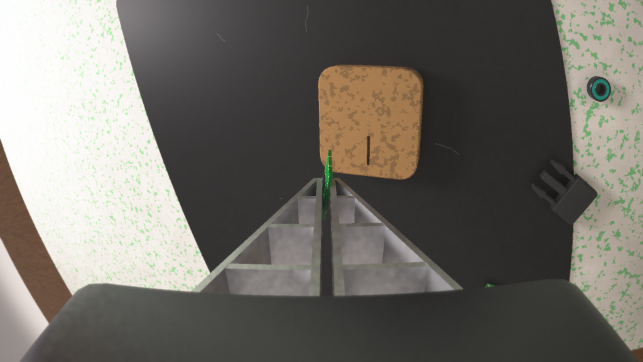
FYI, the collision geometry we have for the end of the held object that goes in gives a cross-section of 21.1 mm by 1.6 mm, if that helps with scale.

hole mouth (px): x=368, y=150
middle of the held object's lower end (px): x=326, y=168
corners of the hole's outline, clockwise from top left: x=367, y=135, x=370, y=136, x=369, y=165, x=366, y=165
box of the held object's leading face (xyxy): [321, 149, 331, 186]
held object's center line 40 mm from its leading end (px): x=326, y=197
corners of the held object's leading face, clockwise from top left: x=328, y=149, x=331, y=150, x=324, y=186, x=321, y=185
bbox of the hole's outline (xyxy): [366, 135, 370, 165]
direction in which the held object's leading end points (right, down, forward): [0.01, -0.36, 0.93]
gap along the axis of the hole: 0.0612 m
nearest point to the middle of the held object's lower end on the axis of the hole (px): x=343, y=184
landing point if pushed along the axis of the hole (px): x=354, y=138
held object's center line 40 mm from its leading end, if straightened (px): x=297, y=198
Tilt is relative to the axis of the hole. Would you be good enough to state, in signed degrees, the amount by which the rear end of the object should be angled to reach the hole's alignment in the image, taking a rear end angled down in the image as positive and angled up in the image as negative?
+3°
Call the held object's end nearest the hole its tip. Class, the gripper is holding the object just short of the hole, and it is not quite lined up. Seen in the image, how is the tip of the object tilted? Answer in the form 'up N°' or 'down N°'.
down 3°
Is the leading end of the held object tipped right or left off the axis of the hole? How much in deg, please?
left, 19°
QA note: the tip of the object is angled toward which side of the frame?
Left
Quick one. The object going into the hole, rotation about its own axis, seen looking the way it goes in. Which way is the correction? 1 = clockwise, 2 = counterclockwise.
2
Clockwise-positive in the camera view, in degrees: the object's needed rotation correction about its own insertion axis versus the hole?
-10°
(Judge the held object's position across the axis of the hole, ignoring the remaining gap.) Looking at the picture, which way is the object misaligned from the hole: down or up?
Up
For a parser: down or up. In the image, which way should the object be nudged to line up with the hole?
down
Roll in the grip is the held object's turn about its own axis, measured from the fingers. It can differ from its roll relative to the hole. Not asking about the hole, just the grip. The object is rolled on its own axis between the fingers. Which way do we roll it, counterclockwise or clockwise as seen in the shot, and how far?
Counterclockwise, 10°
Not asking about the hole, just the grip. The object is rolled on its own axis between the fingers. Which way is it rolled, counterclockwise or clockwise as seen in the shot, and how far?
Clockwise, 10°
